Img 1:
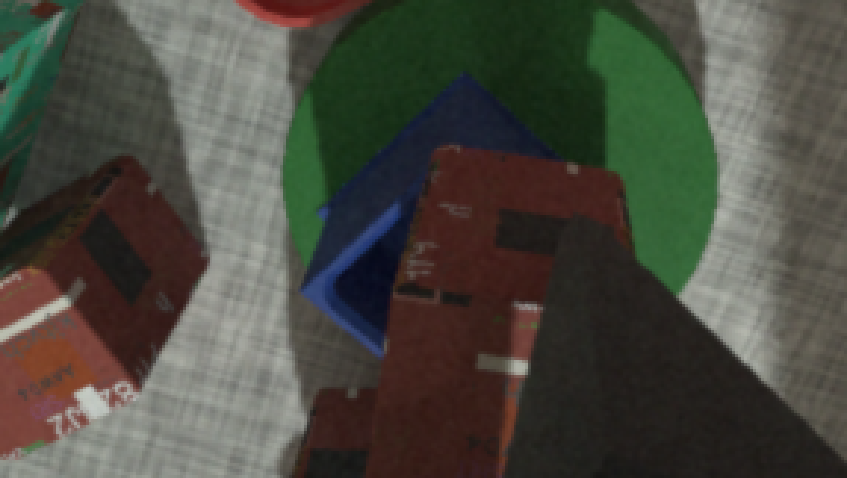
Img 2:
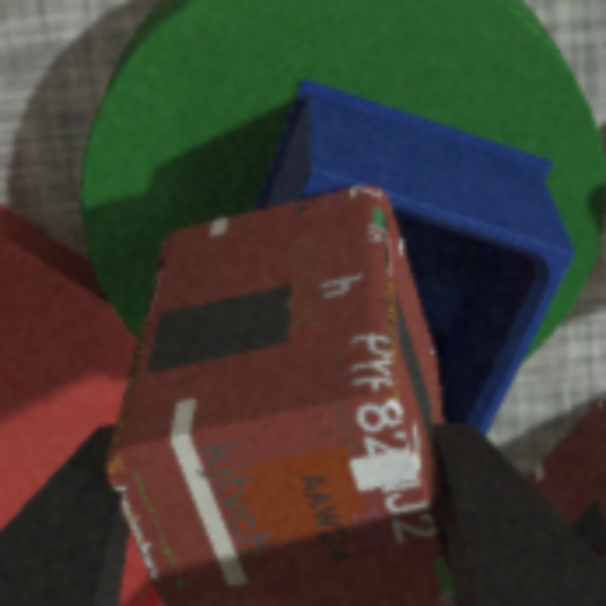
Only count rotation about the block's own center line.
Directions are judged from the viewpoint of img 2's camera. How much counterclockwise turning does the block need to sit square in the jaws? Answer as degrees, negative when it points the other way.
-16
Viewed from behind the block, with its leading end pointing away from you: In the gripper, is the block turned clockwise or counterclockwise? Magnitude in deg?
16 degrees counterclockwise
